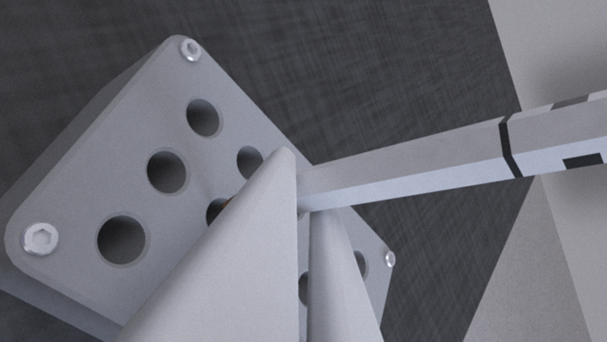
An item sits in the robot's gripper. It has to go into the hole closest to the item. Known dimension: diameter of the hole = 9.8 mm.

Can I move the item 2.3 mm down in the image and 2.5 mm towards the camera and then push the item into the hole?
No. That move goes the wrong way. Move the item 2.3 mm down in the image and 2.5 mm away from the camera. Then push it straight in.
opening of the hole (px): (224, 217)
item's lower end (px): (218, 208)
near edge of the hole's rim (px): (208, 220)
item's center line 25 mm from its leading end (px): (293, 192)
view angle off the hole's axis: 37 degrees
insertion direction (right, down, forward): [-0.73, 0.19, 0.65]
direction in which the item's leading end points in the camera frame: [-0.73, 0.19, 0.65]
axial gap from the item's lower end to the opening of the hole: 1.4 mm
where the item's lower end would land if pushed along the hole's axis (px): (214, 209)
